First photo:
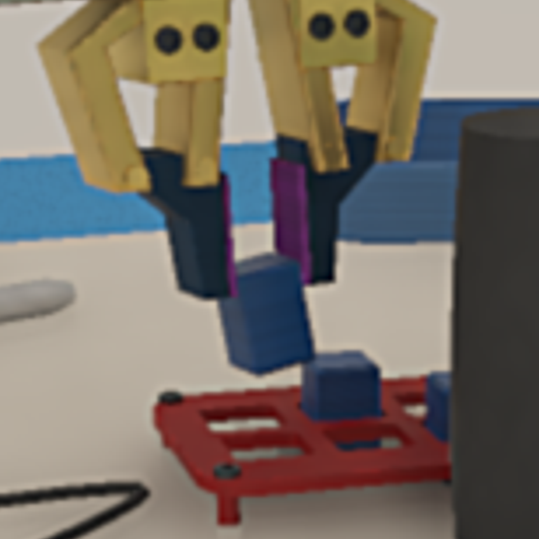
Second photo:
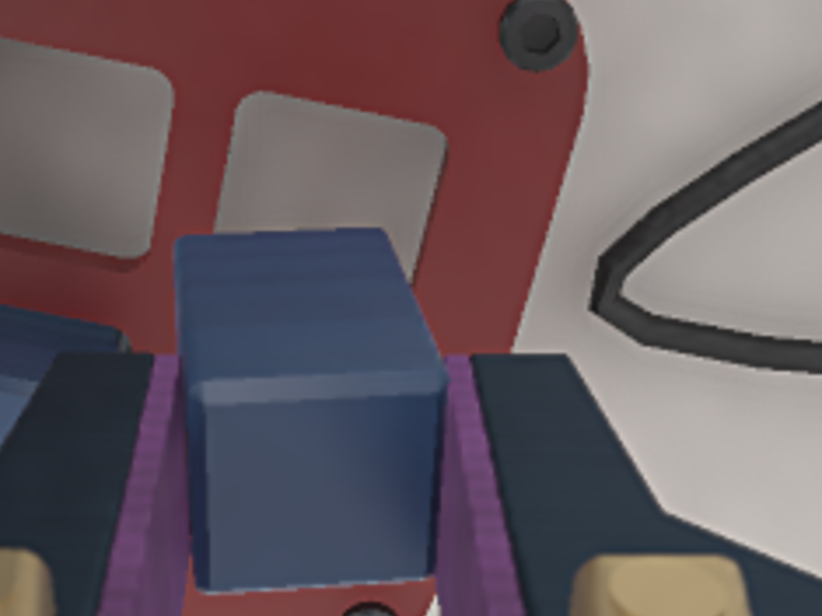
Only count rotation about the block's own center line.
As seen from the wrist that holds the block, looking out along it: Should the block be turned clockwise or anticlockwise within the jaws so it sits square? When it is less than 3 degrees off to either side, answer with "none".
none
